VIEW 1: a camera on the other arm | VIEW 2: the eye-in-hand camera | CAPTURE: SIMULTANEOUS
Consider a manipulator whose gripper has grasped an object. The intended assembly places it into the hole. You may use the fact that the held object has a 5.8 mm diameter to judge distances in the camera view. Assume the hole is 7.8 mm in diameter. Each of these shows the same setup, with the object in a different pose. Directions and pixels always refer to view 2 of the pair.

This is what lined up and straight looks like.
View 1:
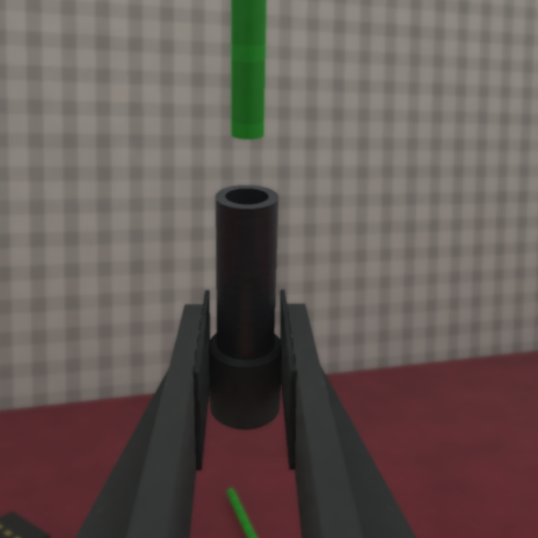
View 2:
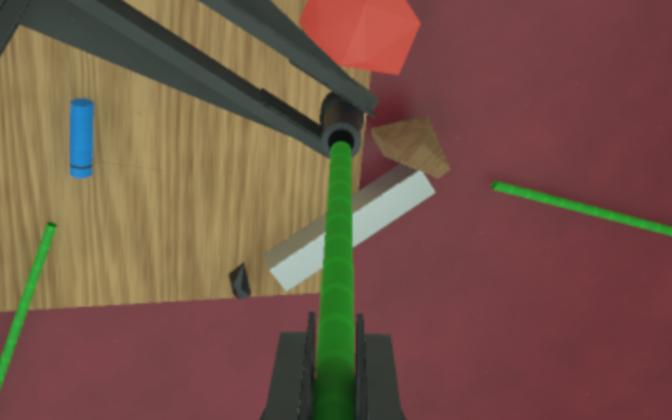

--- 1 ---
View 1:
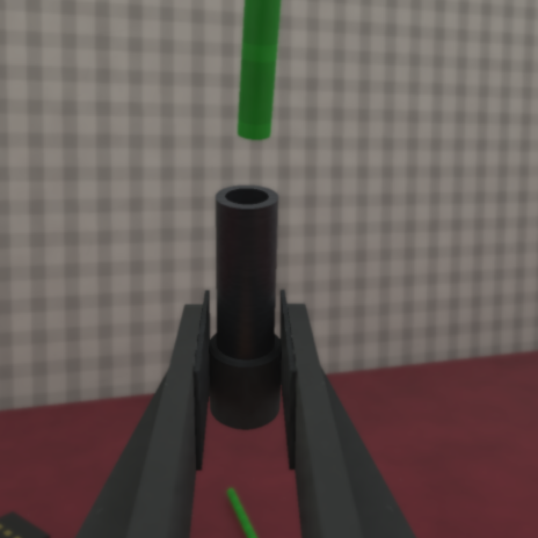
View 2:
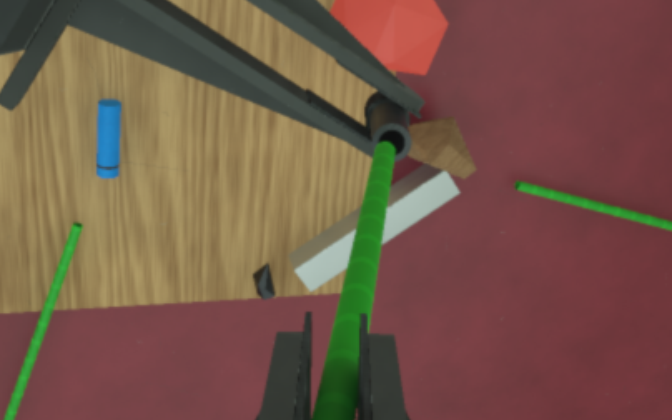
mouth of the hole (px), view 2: [391, 142]
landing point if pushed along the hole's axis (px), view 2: [383, 141]
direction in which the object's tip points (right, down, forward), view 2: [0.10, -0.26, 0.96]
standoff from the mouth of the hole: 12.3 mm

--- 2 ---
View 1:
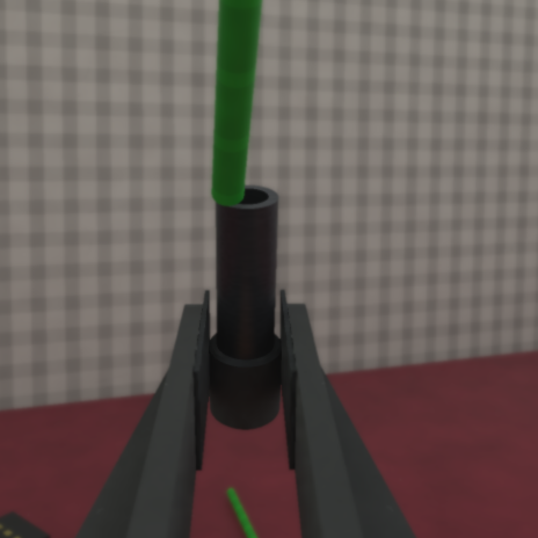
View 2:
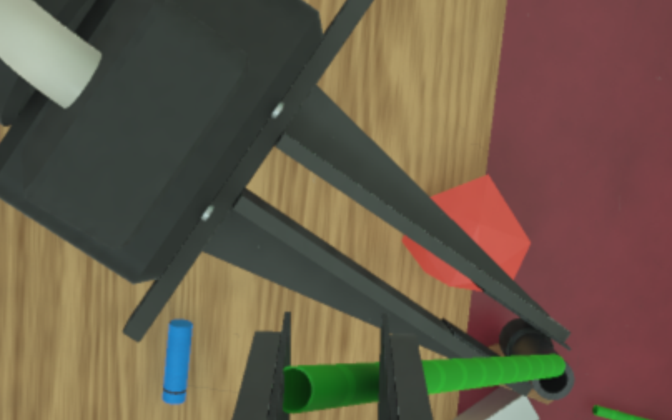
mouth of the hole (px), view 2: [553, 379]
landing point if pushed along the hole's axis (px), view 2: [553, 364]
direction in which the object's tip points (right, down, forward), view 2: [0.41, 0.16, 0.90]
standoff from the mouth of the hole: 1.5 mm

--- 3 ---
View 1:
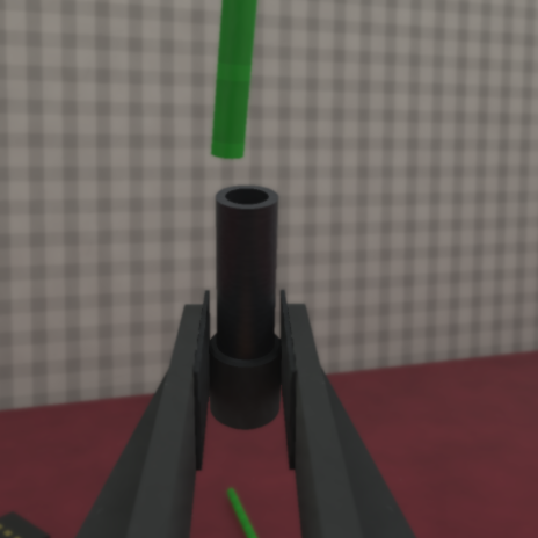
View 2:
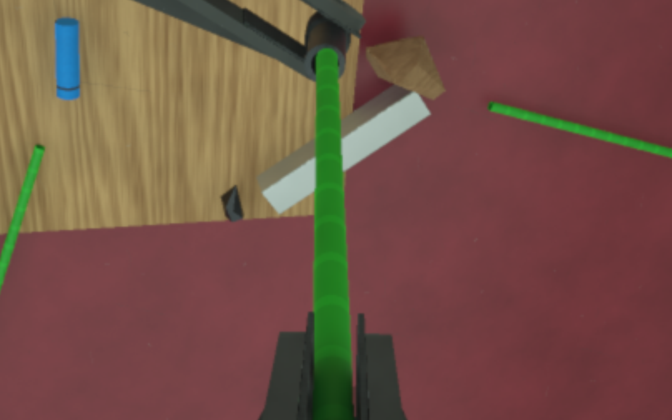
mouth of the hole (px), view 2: [325, 64]
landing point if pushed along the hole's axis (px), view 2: [327, 51]
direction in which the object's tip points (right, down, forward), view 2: [-0.01, -0.44, 0.90]
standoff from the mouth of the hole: 8.2 mm

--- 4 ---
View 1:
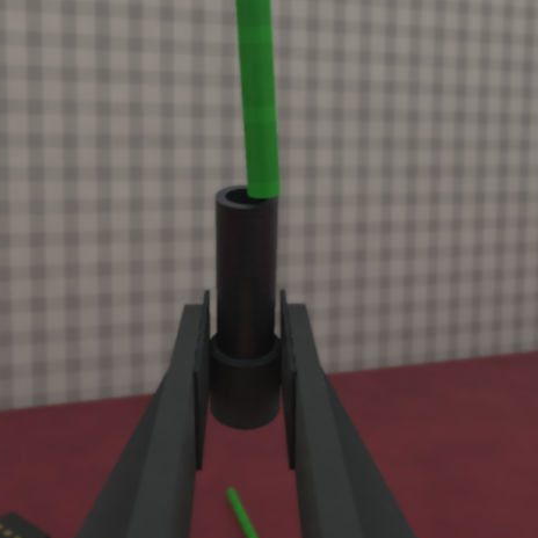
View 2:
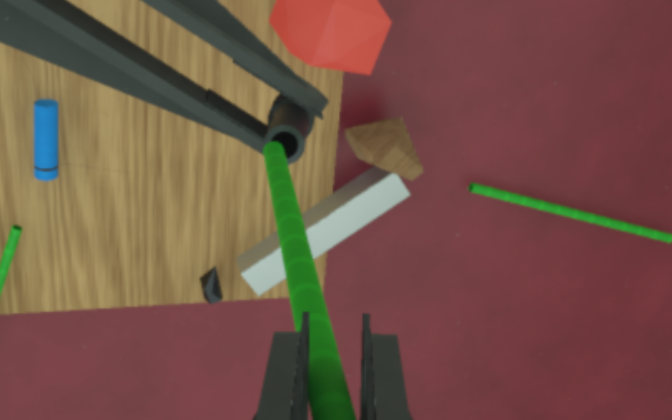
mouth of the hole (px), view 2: [284, 145]
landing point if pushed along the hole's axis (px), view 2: [273, 150]
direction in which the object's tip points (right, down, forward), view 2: [-0.11, -0.26, 0.96]
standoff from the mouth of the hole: 1.1 mm
